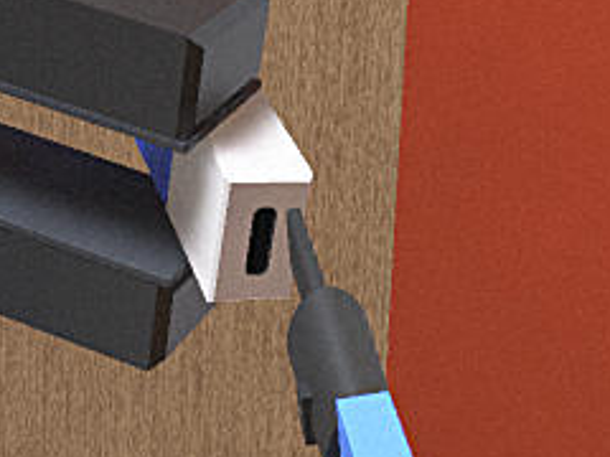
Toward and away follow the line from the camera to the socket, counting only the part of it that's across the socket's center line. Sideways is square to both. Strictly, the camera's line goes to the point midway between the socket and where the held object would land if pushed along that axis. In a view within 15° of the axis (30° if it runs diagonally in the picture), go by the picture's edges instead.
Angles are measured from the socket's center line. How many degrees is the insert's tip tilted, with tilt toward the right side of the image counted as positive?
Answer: 6°

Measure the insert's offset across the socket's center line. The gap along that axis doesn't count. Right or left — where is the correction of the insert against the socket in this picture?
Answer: Left

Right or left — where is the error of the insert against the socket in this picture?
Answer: Right

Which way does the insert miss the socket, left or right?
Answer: right

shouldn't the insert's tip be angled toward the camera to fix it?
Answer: yes

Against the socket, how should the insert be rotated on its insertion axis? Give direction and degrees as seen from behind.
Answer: Clockwise 13°

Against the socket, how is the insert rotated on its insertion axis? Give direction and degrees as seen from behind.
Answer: Anticlockwise 13°

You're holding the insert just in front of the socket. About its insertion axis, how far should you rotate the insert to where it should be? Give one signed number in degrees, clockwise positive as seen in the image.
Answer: +13°

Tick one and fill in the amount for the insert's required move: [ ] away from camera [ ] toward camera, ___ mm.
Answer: Away from camera, 2.0 mm
